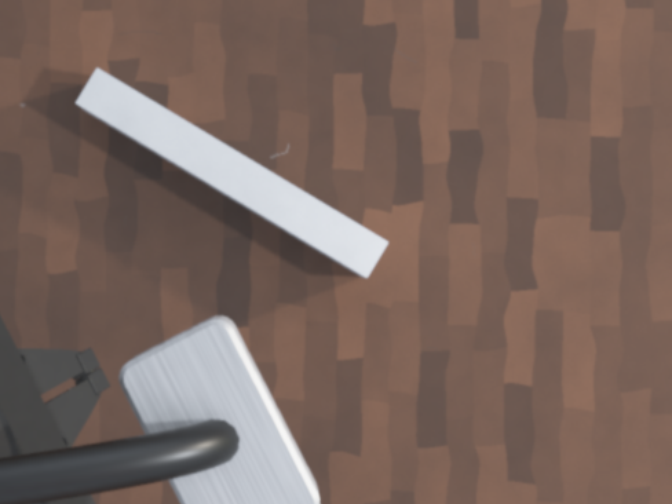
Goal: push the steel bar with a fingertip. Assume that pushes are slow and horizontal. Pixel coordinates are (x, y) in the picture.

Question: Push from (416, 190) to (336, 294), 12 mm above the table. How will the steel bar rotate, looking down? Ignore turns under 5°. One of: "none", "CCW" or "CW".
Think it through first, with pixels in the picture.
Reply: In the picture, it goes mostly down.
The center of mass is at (232, 174).
The push's line passes right of the center of mass.
Pushing down, right of the center of mass, turns it clockwise.
Answer: CW
